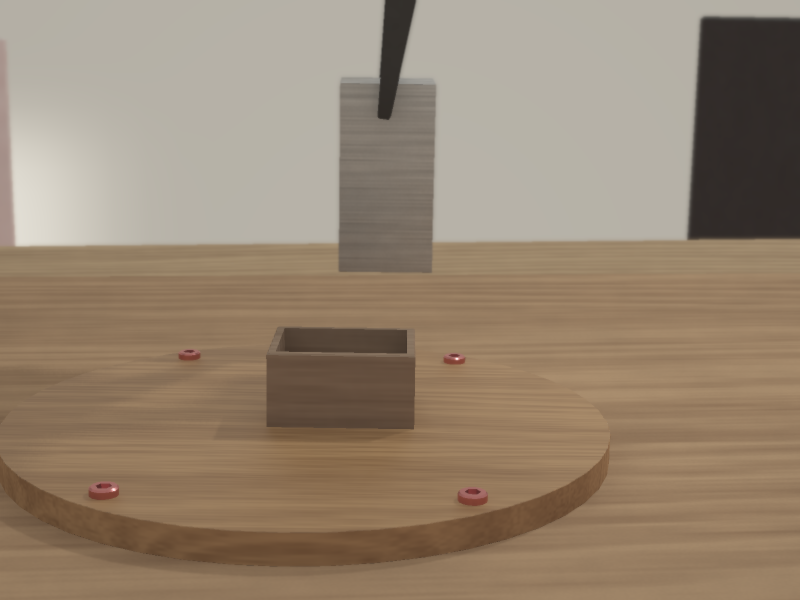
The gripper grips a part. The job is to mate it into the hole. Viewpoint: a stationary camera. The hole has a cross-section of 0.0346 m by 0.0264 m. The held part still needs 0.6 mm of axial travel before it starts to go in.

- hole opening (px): [343, 340]
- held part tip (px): [384, 264]
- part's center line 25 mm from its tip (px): [385, 194]
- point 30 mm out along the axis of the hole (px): [344, 232]
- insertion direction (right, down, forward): [-0.01, 0.98, 0.21]
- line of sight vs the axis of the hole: 76°
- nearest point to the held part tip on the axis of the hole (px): [343, 338]
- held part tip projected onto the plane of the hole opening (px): [384, 266]
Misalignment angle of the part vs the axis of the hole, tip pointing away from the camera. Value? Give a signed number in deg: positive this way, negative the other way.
2
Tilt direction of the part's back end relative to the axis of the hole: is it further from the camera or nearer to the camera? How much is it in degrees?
2° nearer
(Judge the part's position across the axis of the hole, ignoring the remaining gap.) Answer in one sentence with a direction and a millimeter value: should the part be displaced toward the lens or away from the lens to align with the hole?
It should be displaced 108 mm toward the lens.
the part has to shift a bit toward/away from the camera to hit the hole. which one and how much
toward, 108 mm
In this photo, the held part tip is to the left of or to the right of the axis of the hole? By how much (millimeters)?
12 mm right
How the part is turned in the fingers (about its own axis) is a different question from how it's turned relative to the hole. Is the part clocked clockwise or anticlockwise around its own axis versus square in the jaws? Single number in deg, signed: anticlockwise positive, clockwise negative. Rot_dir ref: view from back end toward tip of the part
0
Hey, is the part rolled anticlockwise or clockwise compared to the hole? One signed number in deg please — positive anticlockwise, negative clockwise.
2
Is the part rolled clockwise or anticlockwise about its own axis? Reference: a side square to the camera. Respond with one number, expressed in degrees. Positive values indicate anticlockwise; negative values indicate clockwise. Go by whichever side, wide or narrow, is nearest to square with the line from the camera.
1
